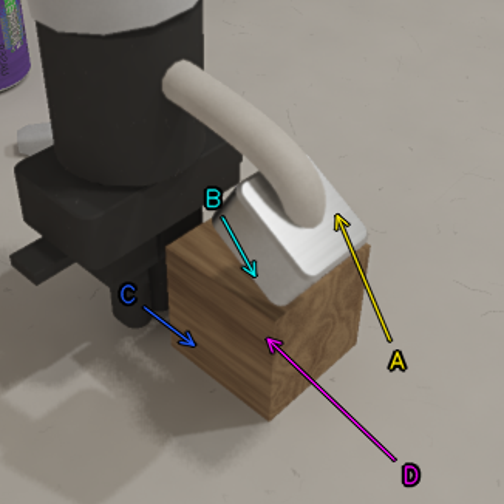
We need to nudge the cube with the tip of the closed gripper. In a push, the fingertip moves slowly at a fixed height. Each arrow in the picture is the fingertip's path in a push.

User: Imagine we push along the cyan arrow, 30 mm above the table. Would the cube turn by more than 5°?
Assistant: No.
